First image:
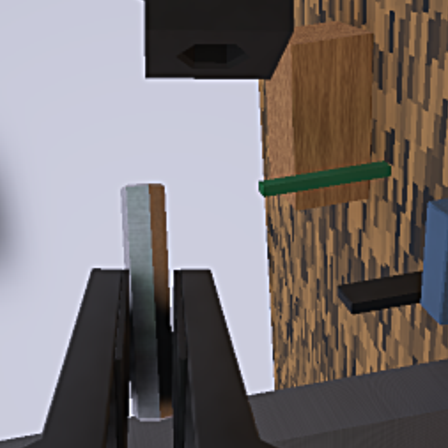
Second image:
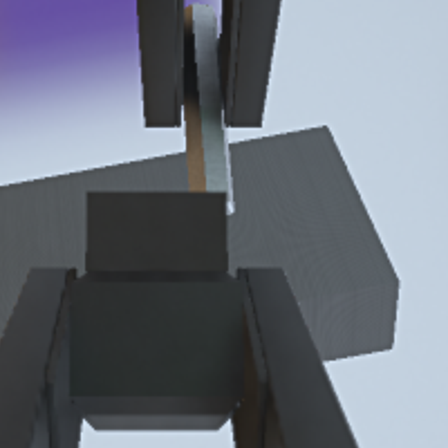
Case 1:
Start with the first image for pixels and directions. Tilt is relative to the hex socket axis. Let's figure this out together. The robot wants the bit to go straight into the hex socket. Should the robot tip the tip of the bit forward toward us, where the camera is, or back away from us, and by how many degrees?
Back away from us, 5.8 degrees.

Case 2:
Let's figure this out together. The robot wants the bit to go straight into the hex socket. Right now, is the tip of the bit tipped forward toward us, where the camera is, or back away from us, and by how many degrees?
Forward toward us, 5.8 degrees.

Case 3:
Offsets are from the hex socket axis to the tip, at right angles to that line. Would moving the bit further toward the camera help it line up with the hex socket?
Yes

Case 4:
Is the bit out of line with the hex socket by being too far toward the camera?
No

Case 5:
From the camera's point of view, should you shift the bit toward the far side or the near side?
The near side

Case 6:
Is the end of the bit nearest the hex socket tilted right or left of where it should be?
left

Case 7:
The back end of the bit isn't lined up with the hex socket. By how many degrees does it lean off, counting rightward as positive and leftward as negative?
+2.9°

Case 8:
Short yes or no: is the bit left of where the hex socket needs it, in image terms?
Yes

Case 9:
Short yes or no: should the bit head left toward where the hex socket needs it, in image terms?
No
